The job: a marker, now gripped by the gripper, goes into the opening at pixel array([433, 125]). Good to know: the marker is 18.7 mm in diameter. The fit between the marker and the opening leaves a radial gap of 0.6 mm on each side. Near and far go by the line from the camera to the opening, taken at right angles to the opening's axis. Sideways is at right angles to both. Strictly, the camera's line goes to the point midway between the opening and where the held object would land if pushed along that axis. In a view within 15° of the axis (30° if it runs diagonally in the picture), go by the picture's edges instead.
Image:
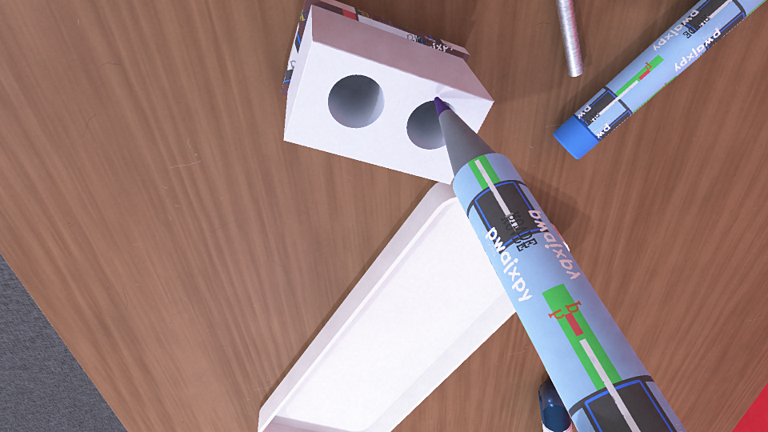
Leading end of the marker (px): (436, 98)
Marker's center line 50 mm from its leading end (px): (496, 201)
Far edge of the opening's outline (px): (443, 146)
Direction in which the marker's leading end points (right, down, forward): [-0.28, -0.74, 0.62]
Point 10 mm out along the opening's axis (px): (439, 138)
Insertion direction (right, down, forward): [-0.12, -0.60, 0.79]
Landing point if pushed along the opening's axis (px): (435, 96)
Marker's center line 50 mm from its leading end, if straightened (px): (475, 174)
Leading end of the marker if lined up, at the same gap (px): (434, 127)
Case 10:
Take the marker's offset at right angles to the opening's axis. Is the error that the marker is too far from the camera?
No
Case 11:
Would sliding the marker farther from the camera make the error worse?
No
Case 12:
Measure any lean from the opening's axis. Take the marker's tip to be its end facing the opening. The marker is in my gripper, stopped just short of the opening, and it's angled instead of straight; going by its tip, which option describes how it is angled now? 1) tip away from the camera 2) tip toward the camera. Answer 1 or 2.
2
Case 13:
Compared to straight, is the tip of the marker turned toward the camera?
Yes
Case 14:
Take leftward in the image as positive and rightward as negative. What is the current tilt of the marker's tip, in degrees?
2°
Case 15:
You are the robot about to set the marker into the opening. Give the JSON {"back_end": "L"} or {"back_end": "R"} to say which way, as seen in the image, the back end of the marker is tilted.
{"back_end": "R"}
